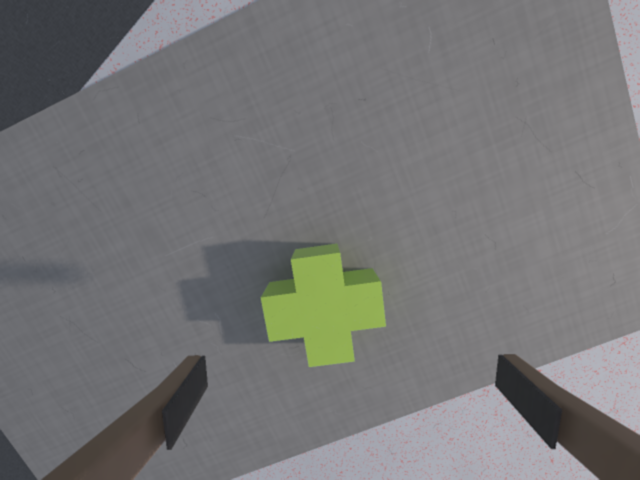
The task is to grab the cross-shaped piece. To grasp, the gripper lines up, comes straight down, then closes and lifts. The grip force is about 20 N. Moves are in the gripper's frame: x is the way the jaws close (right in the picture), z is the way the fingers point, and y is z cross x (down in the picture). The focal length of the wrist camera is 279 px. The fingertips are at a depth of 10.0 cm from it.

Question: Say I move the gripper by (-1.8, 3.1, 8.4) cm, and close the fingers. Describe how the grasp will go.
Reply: It's held firmly, and lifts cleanly.
